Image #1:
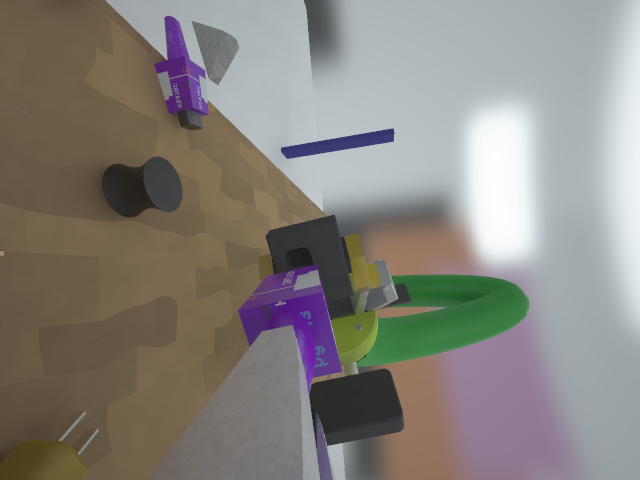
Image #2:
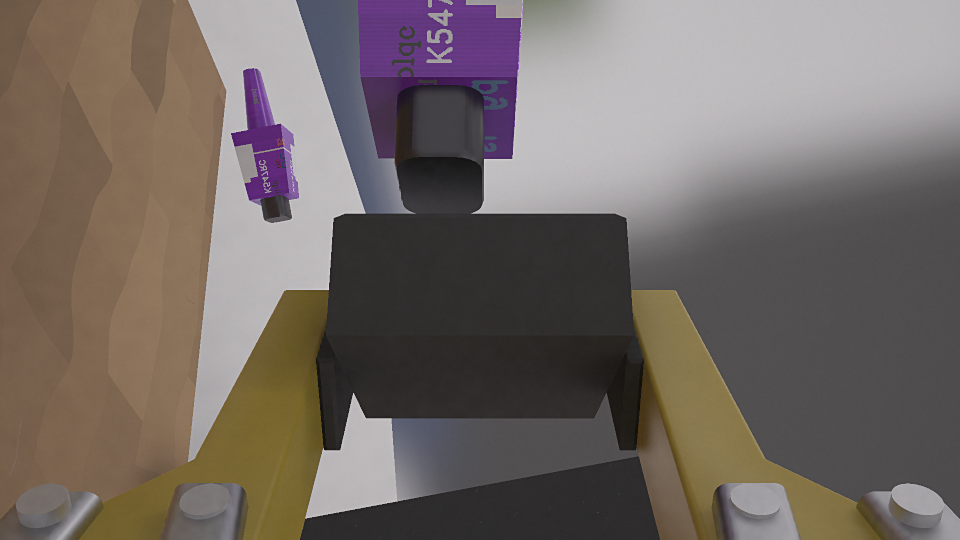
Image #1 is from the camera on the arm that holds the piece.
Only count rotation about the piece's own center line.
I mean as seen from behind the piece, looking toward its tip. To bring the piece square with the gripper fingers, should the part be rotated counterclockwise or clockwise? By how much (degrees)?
0°
